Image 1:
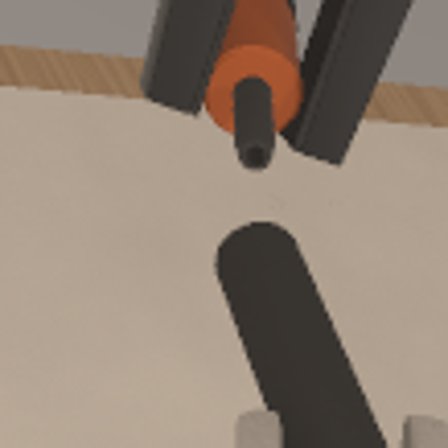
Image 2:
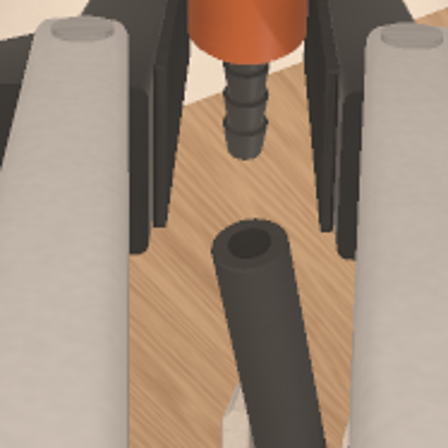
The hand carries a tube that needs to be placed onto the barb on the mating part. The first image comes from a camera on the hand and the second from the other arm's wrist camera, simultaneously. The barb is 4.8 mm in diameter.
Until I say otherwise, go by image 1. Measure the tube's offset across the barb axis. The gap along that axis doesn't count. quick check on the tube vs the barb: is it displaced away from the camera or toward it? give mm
away from the camera, 3.1 mm

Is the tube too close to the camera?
No.

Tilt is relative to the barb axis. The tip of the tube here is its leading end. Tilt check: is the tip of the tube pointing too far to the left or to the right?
left

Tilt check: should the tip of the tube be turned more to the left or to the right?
right

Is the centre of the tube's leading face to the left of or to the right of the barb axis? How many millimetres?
left, 0.5 mm

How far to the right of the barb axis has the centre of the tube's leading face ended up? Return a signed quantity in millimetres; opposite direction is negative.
-0.5
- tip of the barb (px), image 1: [255, 156]
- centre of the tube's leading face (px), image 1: [256, 258]
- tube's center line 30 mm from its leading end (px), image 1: [323, 421]
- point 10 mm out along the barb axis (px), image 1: [257, 199]
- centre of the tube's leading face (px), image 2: [249, 243]
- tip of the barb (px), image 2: [244, 148]
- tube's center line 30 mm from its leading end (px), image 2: [285, 420]
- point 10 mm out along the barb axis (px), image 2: [243, 216]
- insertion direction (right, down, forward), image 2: [0.01, -0.82, -0.57]
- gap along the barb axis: 17.2 mm
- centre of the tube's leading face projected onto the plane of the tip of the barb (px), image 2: [252, 130]
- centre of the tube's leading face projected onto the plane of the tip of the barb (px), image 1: [252, 180]

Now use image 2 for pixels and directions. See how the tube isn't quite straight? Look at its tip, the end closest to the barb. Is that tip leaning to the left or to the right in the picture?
Left
